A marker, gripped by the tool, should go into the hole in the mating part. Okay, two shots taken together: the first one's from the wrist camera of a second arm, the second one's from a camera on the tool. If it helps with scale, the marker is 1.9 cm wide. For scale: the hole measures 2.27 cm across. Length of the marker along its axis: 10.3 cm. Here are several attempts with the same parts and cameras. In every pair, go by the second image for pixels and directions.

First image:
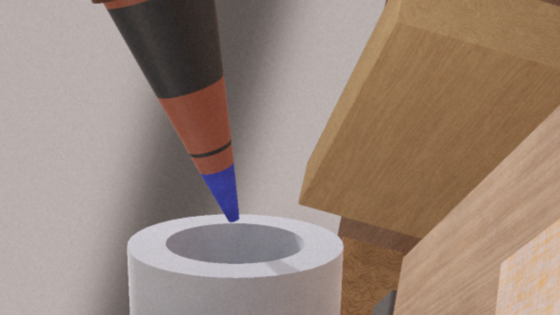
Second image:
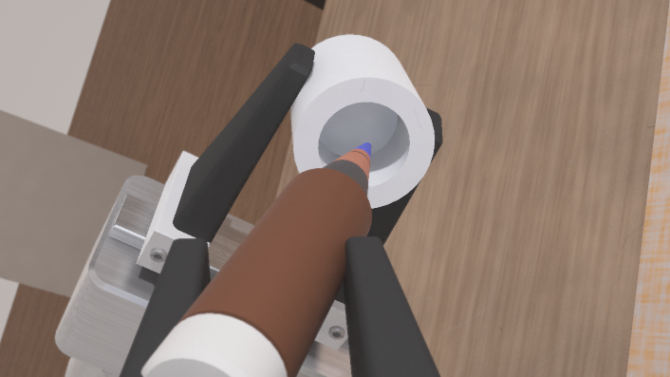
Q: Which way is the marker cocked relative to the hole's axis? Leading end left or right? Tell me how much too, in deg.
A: Right, 18 degrees

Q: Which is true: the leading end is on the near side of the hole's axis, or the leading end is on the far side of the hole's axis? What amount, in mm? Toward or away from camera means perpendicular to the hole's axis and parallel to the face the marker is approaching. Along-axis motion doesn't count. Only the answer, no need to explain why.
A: Near side, 1.1 mm

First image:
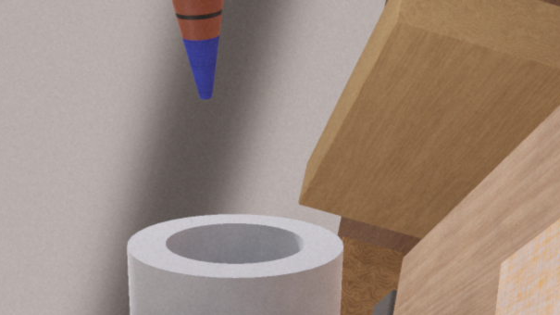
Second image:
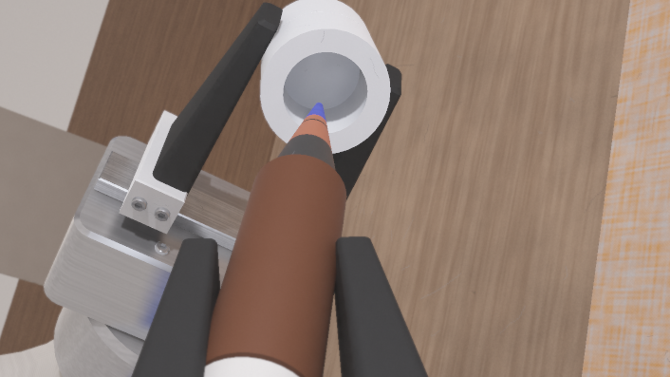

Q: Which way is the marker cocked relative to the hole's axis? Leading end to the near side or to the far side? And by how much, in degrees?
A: Near side, 7 degrees

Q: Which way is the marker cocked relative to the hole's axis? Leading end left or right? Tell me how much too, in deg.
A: Right, 11 degrees

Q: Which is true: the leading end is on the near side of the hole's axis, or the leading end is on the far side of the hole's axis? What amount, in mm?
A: Near side, 4.6 mm

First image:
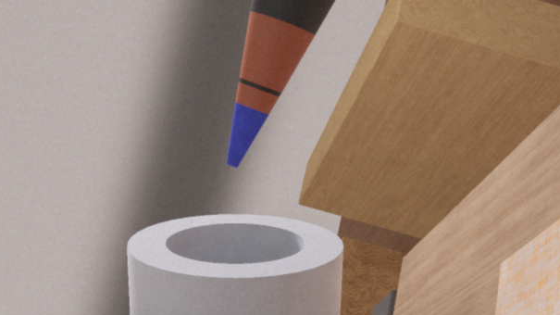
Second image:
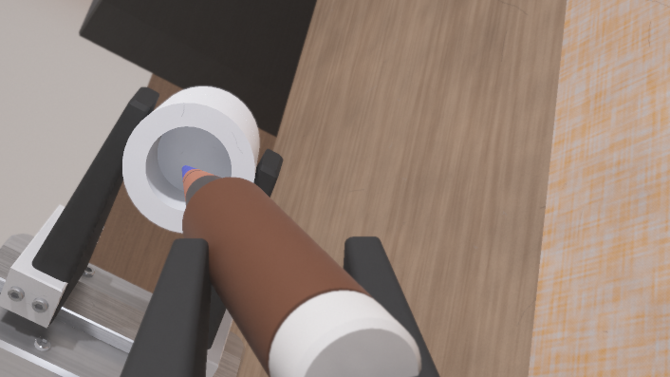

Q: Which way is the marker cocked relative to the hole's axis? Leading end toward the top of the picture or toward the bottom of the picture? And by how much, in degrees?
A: Up, 5 degrees

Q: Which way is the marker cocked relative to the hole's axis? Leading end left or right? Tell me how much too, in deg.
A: Left, 19 degrees

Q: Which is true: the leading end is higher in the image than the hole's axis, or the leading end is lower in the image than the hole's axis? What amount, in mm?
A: Higher, 2.5 mm
